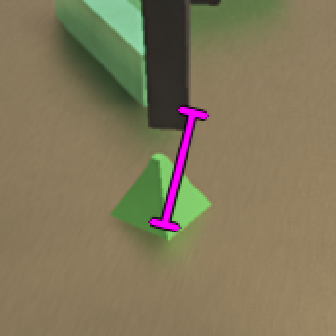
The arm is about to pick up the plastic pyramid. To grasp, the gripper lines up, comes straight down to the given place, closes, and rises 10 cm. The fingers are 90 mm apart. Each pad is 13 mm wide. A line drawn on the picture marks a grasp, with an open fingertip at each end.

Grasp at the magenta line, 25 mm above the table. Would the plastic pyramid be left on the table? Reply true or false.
true
